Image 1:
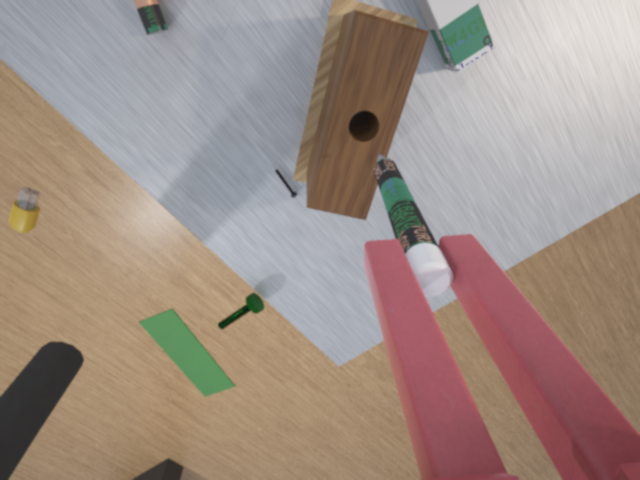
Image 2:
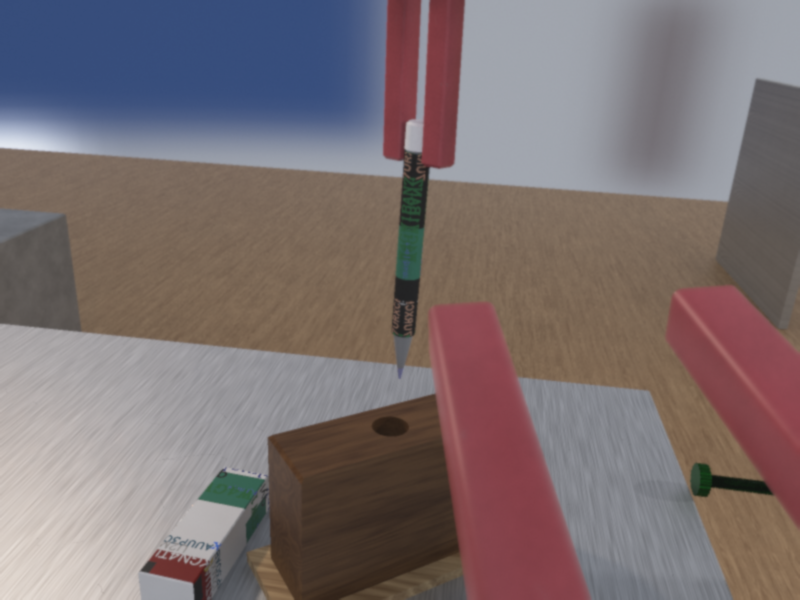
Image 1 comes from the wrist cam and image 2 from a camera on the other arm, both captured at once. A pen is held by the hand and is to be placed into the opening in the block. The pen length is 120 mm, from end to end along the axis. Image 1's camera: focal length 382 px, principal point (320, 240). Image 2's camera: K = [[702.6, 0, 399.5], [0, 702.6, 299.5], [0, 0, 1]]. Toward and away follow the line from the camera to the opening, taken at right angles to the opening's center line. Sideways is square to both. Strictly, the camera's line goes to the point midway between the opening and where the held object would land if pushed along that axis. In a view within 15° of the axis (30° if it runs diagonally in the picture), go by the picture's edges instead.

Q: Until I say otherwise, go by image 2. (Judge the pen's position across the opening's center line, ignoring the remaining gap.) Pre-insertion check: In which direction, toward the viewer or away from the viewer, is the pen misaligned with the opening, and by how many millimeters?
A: Away from the viewer, 12 mm

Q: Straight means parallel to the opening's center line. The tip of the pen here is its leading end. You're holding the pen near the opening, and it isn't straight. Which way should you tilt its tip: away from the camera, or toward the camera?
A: toward

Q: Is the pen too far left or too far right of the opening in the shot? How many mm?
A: Right, 3 mm

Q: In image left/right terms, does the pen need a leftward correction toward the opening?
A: Yes

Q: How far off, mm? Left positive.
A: -3 mm
